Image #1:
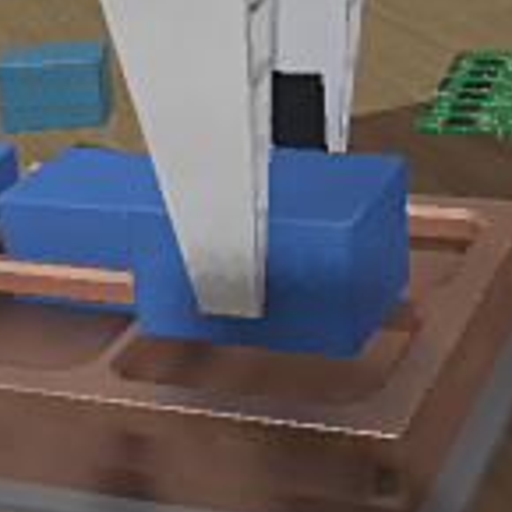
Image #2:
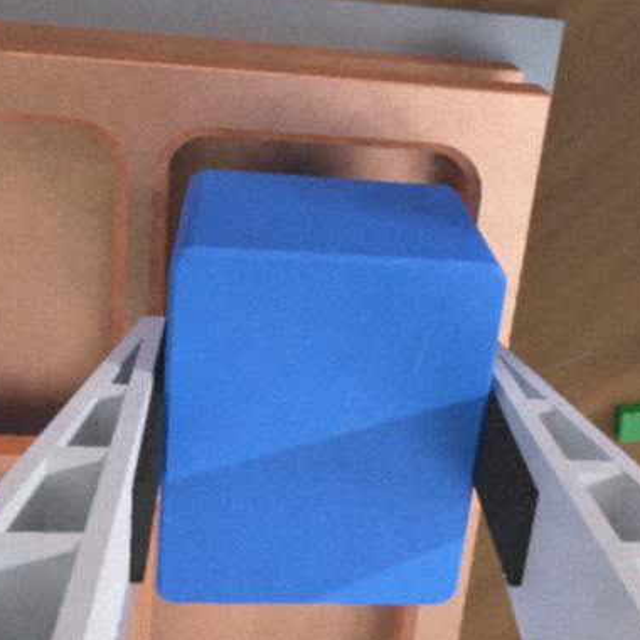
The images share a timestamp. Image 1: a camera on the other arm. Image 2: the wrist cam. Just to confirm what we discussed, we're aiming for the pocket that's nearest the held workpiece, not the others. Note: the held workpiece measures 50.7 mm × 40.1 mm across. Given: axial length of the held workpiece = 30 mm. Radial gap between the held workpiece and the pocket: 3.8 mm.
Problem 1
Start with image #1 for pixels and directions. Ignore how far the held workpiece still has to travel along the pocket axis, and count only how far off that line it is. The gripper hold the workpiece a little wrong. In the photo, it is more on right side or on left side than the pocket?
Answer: Right side

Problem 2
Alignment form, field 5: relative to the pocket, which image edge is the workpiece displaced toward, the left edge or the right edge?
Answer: Right edge

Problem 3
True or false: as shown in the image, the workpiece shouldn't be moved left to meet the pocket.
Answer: False

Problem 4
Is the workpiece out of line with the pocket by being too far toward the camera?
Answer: Yes

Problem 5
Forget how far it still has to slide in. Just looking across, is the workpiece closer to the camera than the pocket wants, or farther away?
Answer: closer
